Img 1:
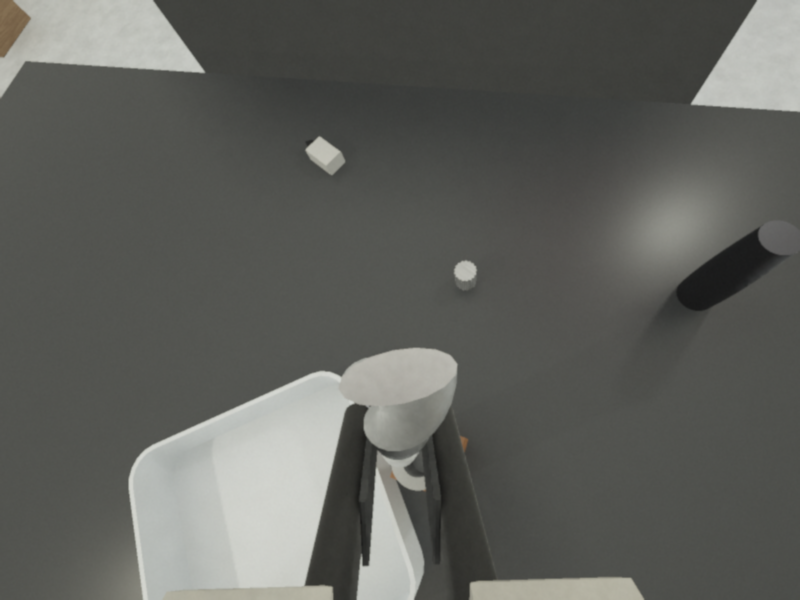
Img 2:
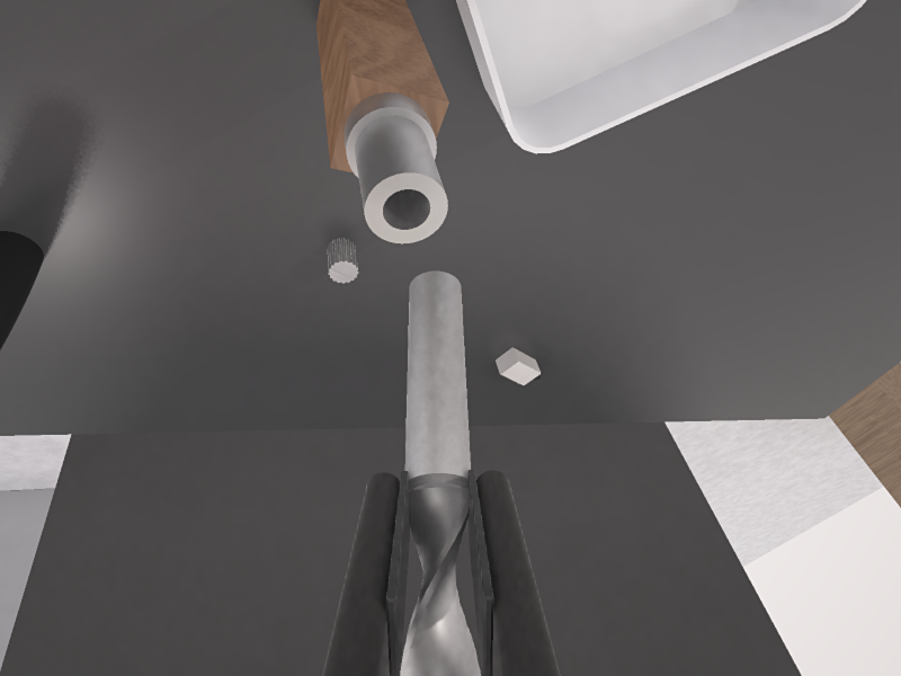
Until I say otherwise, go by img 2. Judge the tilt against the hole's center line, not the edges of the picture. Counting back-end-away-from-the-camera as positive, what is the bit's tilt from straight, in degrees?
3 degrees

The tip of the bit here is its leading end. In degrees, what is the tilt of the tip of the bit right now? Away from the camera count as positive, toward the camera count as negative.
-3°

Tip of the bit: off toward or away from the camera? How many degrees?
Toward, 3°

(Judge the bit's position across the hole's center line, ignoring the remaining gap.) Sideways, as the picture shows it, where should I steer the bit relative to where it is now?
Further left

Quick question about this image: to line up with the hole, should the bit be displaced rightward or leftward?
It should be displaced leftward.

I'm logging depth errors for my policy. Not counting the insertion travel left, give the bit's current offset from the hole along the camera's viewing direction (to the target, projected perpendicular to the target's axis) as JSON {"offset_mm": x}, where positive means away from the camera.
{"offset_mm": 4.4}

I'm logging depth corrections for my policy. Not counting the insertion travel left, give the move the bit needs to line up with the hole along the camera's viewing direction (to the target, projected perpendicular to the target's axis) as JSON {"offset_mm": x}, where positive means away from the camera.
{"offset_mm": -4.4}

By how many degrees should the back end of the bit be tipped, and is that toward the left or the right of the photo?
10°, toward the right.

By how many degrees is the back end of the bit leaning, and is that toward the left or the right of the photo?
10°, toward the left.
